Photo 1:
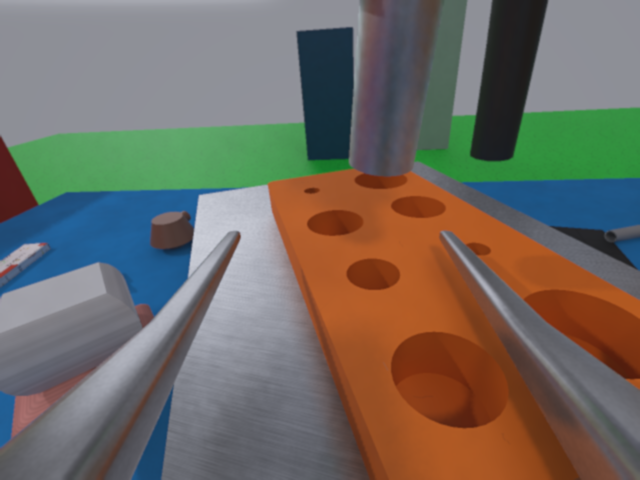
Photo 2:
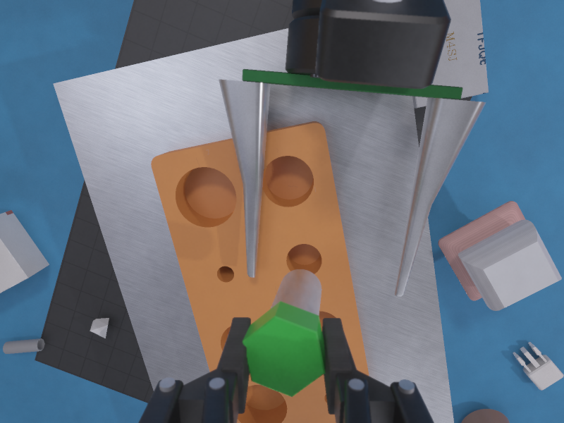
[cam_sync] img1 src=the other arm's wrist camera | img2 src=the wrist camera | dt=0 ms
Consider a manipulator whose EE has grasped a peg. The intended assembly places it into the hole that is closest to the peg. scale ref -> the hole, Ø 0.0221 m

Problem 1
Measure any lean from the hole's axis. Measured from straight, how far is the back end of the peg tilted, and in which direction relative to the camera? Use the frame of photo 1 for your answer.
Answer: 4°, toward the camera

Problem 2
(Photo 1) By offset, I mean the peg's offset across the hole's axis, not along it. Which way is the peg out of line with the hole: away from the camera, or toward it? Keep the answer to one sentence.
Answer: It is out of line toward the camera.

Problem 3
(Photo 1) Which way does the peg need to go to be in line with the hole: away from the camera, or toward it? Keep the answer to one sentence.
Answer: It needs to go away from the camera.

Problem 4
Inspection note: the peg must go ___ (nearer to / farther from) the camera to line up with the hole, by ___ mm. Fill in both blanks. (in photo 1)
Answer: Farther from, 3 mm

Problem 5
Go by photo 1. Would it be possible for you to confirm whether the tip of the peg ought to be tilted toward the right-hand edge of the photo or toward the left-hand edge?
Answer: It ought to be tilted toward the right-hand edge.

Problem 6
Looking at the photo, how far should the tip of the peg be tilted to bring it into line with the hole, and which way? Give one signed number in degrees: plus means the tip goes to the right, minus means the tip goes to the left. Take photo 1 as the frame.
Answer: 5°

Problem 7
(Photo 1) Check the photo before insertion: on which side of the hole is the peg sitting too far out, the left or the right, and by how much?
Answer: The right, 2 mm

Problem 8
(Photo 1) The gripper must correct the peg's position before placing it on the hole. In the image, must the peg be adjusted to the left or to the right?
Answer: To the left

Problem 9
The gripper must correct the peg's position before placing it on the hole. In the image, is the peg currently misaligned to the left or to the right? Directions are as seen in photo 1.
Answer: To the right
